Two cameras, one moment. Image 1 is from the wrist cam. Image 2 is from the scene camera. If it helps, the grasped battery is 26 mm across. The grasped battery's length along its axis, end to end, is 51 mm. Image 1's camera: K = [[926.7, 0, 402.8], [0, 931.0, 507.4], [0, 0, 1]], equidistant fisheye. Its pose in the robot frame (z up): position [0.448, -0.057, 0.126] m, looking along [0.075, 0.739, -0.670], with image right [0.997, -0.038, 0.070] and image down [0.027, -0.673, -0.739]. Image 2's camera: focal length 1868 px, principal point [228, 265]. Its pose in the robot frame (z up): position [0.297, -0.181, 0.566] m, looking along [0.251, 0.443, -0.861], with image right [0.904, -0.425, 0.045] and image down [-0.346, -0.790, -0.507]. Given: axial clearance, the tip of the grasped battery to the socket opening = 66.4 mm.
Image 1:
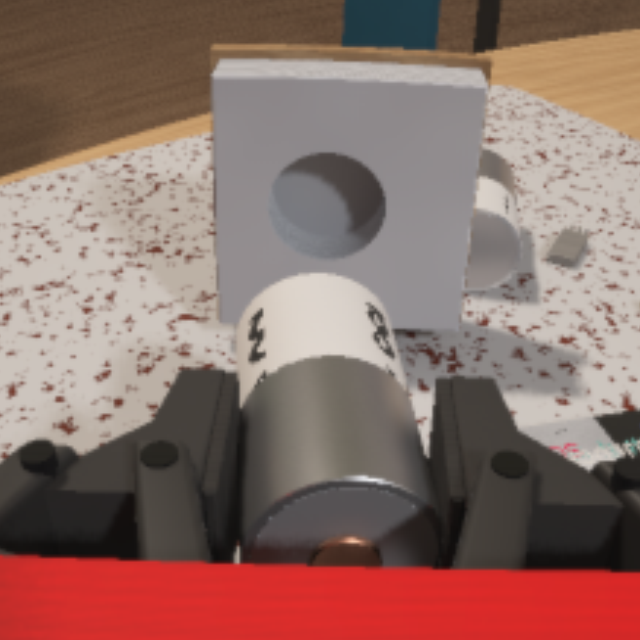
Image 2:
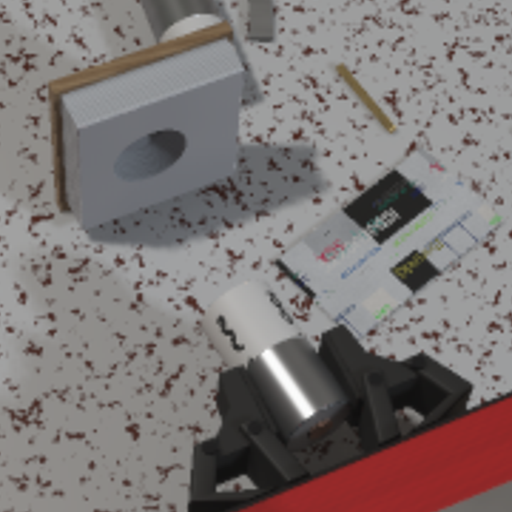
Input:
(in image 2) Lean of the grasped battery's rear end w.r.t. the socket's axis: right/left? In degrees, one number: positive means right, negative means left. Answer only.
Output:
6
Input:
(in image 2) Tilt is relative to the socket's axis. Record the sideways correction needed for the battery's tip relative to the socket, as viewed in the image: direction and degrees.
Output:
Right, 6°
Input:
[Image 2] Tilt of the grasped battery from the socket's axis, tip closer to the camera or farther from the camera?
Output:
closer
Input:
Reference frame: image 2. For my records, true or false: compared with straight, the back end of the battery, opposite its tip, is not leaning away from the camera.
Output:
False
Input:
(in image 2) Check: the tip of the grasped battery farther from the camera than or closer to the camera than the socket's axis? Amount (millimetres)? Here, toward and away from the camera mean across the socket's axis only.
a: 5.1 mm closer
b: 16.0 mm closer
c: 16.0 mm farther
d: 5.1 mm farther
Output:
a
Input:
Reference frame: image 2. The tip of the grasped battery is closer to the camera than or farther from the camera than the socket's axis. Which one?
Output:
closer
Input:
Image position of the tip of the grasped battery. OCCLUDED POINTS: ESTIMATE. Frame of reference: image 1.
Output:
[313, 341]
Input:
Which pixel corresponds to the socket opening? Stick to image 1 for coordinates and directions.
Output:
[326, 207]
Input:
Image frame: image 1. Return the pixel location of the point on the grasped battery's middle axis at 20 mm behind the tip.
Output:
[323, 414]
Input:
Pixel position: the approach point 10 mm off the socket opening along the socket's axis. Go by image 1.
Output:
[325, 225]
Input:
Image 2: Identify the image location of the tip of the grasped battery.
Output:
[234, 305]
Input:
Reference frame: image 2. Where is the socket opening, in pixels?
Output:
[150, 156]
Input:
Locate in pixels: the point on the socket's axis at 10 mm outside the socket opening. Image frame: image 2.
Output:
[162, 178]
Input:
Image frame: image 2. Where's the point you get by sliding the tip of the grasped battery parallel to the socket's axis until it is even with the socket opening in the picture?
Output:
[149, 147]
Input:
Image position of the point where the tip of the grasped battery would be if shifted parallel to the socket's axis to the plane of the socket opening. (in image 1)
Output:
[326, 186]
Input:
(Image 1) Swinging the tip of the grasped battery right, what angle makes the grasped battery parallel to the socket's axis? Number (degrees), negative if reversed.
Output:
6
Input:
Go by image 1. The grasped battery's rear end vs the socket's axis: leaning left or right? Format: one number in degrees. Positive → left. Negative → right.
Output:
-6
